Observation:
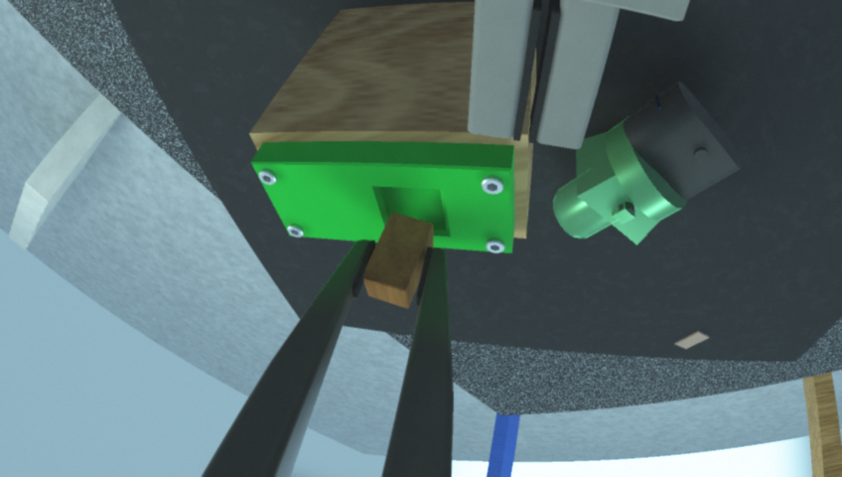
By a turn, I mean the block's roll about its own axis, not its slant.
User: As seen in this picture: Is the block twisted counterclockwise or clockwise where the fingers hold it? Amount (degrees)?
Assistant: 1.1° counterclockwise

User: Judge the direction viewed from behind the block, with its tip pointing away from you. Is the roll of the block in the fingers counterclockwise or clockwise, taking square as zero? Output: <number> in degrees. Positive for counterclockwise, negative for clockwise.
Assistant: 1.1
